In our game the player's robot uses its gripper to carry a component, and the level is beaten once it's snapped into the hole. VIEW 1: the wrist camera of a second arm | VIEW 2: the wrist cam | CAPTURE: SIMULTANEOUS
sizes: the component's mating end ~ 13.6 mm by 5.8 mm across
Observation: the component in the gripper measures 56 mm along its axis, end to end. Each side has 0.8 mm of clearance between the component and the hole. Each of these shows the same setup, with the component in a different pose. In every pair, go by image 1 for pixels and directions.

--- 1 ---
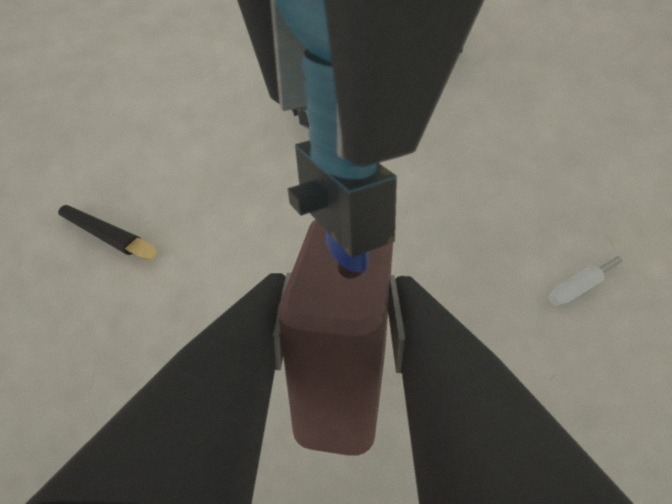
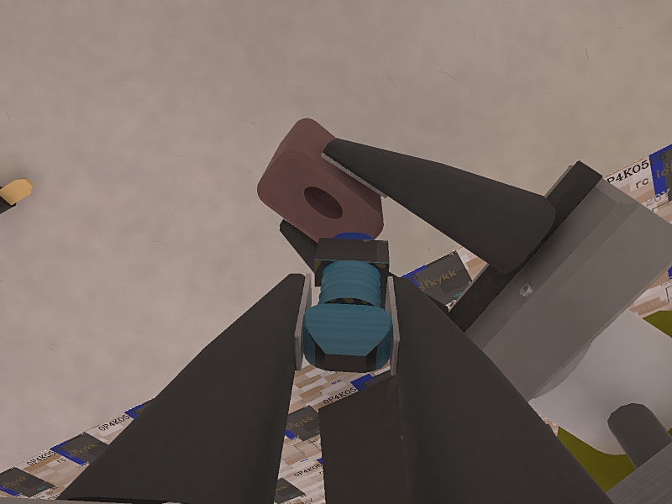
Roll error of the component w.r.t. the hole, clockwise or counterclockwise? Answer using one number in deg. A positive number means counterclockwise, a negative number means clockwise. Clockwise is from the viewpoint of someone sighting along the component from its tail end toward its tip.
38.2
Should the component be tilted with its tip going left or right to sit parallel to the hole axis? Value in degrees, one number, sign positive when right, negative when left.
-2.1
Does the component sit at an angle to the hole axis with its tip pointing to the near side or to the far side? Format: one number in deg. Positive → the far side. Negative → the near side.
-0.2
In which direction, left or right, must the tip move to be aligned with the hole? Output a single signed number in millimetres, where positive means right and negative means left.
1
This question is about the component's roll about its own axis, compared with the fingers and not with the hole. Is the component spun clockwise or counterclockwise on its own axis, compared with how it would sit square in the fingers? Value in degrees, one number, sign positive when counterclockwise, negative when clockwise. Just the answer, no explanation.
0.0
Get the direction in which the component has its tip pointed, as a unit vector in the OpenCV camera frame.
[0.05, 0.79, 0.61]
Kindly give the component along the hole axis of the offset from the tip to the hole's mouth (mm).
11 mm

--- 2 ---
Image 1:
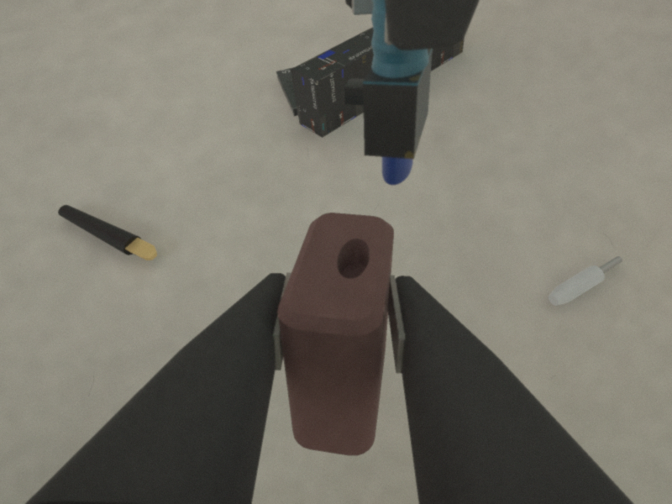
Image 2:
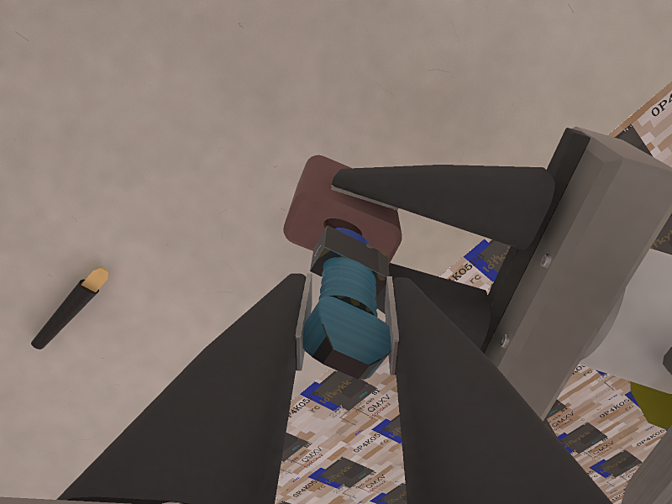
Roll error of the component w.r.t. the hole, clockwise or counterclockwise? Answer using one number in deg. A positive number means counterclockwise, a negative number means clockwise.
-5.4
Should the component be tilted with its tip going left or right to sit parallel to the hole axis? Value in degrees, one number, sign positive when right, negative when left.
-2.3
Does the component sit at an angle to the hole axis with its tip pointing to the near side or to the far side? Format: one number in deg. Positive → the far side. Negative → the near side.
0.4
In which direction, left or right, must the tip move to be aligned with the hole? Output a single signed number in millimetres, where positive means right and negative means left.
-9
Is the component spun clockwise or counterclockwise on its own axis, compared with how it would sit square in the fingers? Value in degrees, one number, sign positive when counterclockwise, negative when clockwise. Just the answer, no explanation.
-27.1
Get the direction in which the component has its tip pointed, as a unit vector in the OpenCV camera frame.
[0.05, 0.79, 0.61]
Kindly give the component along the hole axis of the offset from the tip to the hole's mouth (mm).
24 mm

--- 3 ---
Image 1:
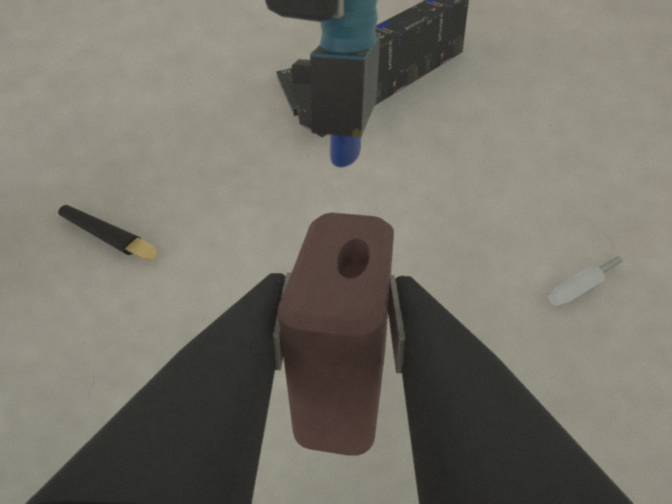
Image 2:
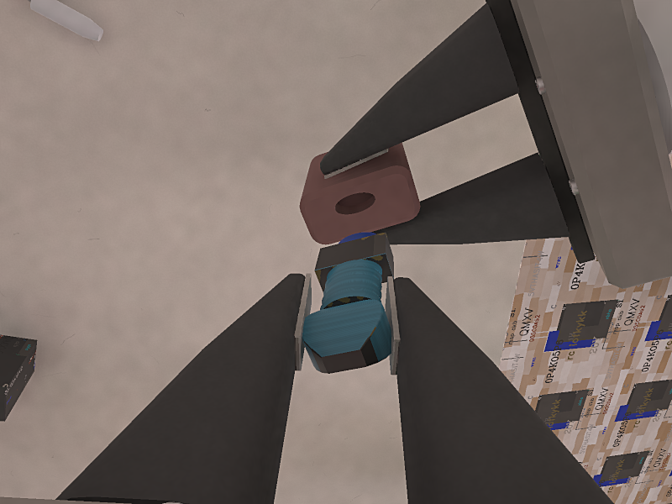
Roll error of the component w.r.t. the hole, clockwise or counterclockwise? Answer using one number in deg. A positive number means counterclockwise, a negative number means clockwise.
-1.2
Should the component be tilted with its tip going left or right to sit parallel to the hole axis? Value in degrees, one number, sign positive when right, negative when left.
1.5
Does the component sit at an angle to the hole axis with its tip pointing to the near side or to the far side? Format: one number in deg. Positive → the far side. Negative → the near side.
-2.9
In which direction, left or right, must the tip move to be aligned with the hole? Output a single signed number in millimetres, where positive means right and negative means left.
2
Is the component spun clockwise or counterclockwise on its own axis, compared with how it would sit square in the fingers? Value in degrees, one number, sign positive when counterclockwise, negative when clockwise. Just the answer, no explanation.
19.3
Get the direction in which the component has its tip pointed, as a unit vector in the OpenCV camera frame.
[-0.01, 0.82, 0.57]
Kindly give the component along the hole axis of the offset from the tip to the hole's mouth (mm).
27 mm
